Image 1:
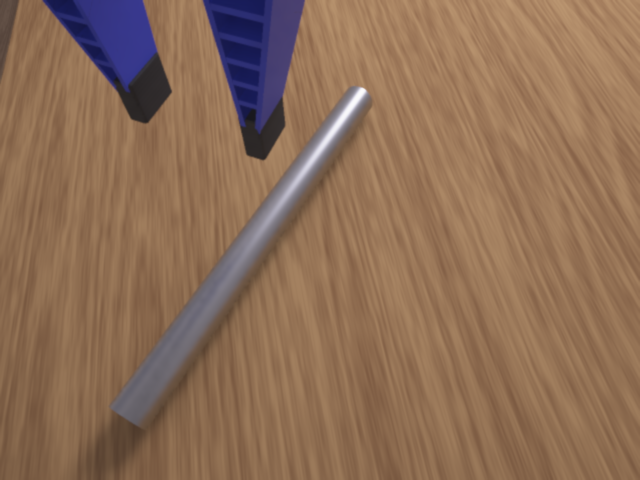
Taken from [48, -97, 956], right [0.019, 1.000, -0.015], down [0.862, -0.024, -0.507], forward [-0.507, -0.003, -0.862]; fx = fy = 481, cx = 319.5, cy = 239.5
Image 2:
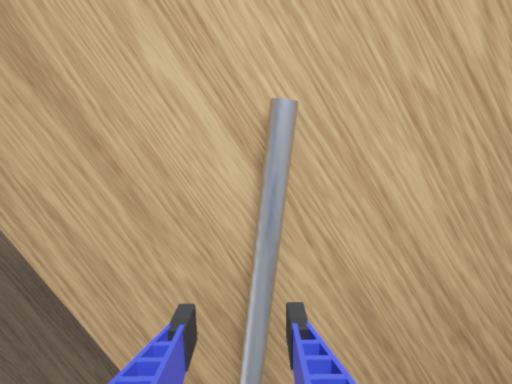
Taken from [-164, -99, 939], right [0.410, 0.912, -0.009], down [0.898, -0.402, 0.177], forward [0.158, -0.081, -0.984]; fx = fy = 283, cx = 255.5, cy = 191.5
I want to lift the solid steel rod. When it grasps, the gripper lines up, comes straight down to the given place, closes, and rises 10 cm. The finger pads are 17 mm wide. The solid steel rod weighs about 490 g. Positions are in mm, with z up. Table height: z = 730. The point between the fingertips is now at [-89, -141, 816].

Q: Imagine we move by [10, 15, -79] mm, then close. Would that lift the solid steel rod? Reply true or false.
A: true
